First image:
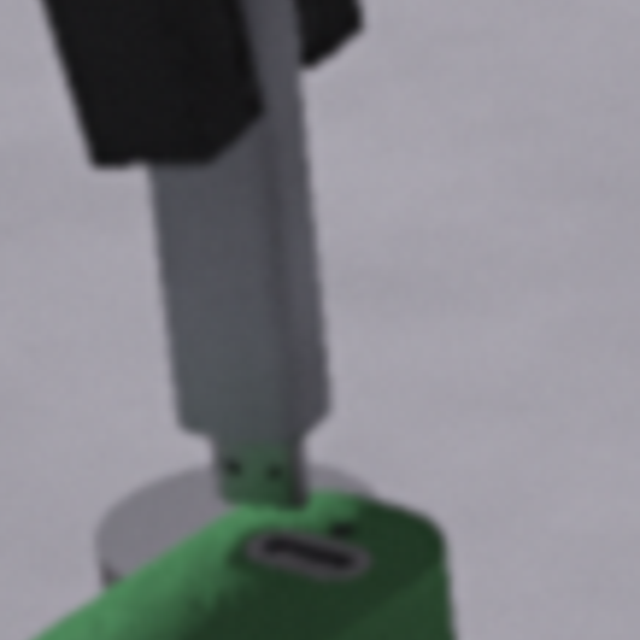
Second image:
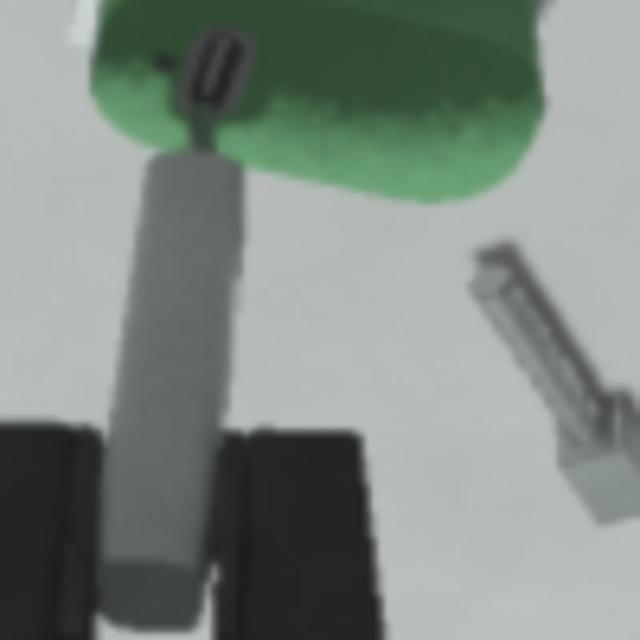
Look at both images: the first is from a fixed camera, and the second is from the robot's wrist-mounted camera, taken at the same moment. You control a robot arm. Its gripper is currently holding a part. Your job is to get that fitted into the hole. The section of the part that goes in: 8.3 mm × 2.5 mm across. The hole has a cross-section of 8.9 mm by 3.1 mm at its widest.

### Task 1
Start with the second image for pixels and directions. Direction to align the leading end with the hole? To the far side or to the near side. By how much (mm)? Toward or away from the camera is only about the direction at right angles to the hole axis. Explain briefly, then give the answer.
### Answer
The second image: leading end at [203, 136], hole at [215, 73]
The first image: leading end at [264, 502], hole at [308, 554]
Let g be the gap along the axis, d the offset away from the second image's camera, and s the offset to the right in the second image
s ≈ -0.6 mm
In the second image it looks 5.4 mm out along the axis: 0.68 g + 0.73 d = 5.4
In the first image it looks -3.0 mm across the axis (right is positive): -0.86 d - 0.51 s = -3.0
Solving: g = 3.8 mm, d = 3.8 mm
Answer: 3.8 mm to the near side

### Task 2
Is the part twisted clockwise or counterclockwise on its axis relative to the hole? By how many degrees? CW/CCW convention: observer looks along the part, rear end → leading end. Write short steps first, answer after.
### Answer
Across its leading end, its midline runs from [188, 135] to [218, 137]
Matched to the hole, that would run from [189, 133] to [218, 139]
So it's rolled about 14° counterclockwise
Answer: 14° counterclockwise
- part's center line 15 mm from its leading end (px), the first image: [245, 326]
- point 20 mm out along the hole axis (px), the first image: [280, 324]
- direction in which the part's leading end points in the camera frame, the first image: [0.05, 0.86, 0.51]
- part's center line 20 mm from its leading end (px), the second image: [182, 319]
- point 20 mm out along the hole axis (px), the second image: [204, 250]
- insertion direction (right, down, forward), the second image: [0.05, -0.85, 0.52]
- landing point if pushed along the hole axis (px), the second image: [205, 105]
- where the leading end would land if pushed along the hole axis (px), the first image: [269, 544]
